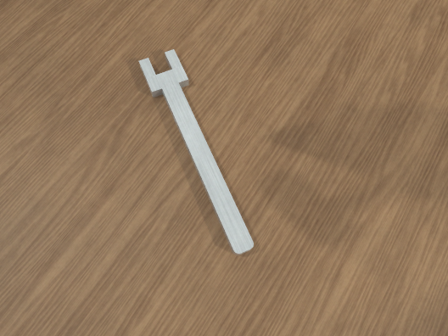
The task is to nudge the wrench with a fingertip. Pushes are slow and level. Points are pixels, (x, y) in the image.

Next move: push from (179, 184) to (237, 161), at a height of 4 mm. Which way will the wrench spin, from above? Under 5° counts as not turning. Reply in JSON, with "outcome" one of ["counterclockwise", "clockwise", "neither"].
{"outcome": "counterclockwise"}
